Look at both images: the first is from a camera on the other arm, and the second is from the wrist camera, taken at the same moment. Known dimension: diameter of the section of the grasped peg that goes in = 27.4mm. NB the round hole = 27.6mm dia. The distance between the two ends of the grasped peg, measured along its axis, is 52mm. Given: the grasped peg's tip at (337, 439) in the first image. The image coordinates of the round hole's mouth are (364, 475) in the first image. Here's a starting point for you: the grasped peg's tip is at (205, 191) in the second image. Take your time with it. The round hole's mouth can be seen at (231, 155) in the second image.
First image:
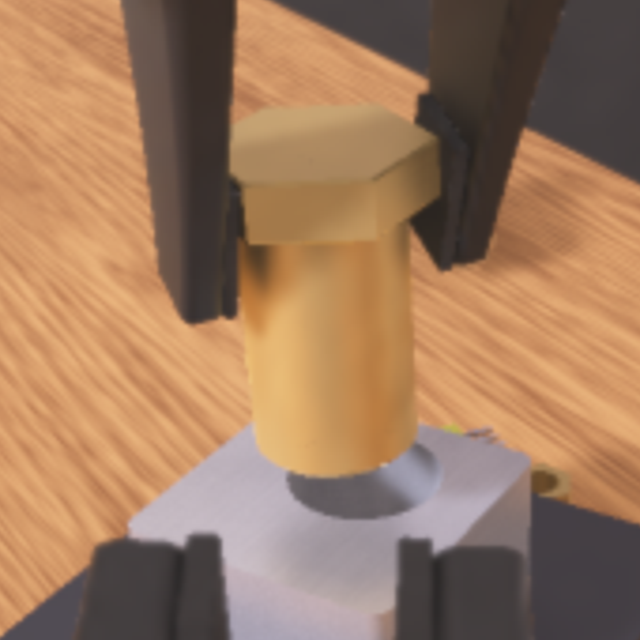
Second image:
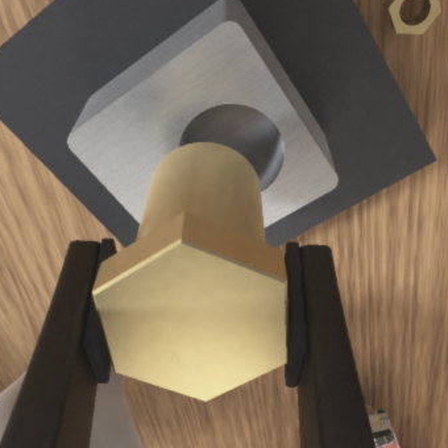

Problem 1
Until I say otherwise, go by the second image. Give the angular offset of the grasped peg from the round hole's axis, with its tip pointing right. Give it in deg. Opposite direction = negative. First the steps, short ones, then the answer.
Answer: Tip at (205, 191)
50 mm back along its center line: (195, 324)
If it were straight, that would be at (195, 331)
The difference has a component of 0.0 px left
At about 5.62 px/mm, that's 0.0 / 5.62 = 0.0 mm
Its tail end leans asin(0.0 / 50) = 0° that way
So: 0
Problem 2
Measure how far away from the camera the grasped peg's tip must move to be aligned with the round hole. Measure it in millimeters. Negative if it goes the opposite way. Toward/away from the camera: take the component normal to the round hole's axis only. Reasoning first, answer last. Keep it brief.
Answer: The second image: tip at (205, 191), round hole at (231, 155)
The first image: tip at (337, 439), round hole at (364, 475)
Let g be the gap along the axis, d the offset away from the second image's camera, and s the offset to the right in the second image
s ≈ -6.2 mm
In the second image it looks 8.9 mm out along the axis: 0.44 g + 0.9 d + 0.04 s = 8.9
In the first image it looks 6.2 mm out along the axis: 0.84 g - 0.52 d + 0.18 s = 6.2
Solving: g = 11.5 mm, d = 4.5 mm
So: -4.5
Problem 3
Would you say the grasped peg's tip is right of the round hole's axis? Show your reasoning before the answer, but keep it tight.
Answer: Tip at (205, 191), round hole at (231, 155)
Gap along the axis ≈ 11.6 mm
Pushed straight in, it lands at (207, 169)
Its miss has a component of 23.6 px left
Scale that way ≈ 3.8 px/mm
Offset = 23.6 / 3.8 = 6.2 mm
So: no
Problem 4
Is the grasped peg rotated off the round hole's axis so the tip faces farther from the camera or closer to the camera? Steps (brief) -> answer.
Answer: If it were straight, the grasped peg would be seen about 30° from end-on
It's seen about 28° from end-on
Its tail end leans 30 - 28 = 2° closer to the camera, so its tip points farther from the camera
So: farther
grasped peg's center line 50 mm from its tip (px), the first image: (315, 151)
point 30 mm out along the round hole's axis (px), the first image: (357, 323)
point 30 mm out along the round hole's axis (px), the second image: (231, 216)
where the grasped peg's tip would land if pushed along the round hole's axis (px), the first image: (340, 496)
